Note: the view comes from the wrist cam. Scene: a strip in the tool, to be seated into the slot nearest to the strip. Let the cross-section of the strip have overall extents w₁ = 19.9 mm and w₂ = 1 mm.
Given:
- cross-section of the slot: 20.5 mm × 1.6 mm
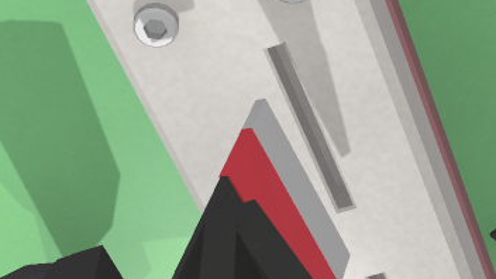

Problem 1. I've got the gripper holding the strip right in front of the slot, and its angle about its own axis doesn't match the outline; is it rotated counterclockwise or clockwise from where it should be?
It's rotated 3.8° counterclockwise from where it should be.
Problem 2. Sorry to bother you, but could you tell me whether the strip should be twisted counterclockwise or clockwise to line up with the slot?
Clockwise
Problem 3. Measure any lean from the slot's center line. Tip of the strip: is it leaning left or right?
Right.
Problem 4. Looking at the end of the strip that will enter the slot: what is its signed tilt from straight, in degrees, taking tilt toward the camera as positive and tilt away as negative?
6.0°
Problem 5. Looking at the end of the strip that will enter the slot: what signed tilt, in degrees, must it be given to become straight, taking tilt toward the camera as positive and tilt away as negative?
-6.0°
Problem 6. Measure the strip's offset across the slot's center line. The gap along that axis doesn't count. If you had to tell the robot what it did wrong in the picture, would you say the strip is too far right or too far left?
I'd say it's too far left.
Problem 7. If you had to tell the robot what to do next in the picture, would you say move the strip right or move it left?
I'd say move it right.
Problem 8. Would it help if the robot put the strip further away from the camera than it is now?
No
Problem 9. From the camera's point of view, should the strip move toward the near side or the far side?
Toward the near side.
